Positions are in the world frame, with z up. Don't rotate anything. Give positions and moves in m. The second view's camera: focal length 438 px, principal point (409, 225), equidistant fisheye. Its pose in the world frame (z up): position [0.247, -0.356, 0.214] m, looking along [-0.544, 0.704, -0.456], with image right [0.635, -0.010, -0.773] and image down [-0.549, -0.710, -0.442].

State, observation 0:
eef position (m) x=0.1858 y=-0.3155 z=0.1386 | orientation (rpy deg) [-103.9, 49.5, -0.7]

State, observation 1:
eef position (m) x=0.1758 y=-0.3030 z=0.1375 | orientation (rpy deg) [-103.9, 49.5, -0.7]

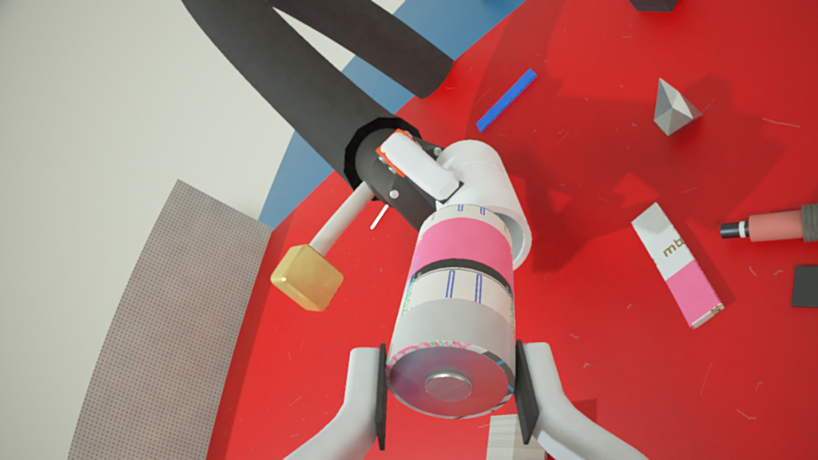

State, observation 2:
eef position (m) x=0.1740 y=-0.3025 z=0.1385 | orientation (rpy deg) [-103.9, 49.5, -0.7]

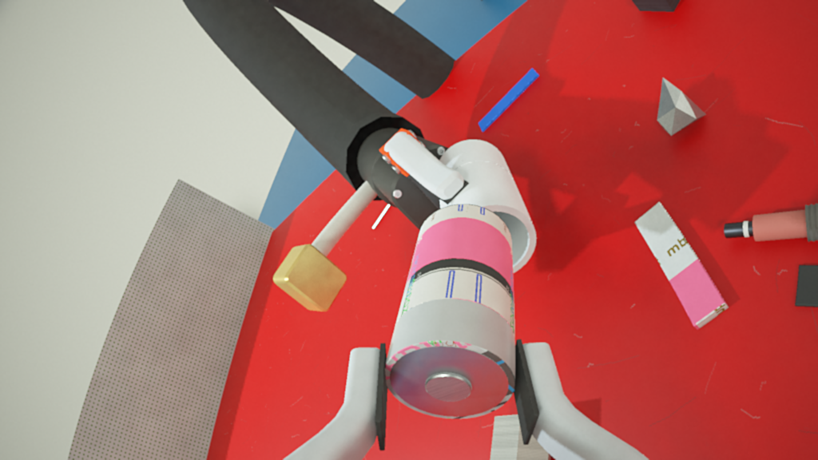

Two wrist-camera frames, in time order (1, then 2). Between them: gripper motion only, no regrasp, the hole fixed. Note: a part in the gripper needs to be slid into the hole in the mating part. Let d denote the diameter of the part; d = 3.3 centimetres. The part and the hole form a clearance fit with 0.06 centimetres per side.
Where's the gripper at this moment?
x=0.1740 y=-0.3025 z=0.1385
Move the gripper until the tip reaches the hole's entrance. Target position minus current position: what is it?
x=-0.0098 y=0.0227 z=-0.0291
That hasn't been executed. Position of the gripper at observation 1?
x=0.1758 y=-0.3030 z=0.1375
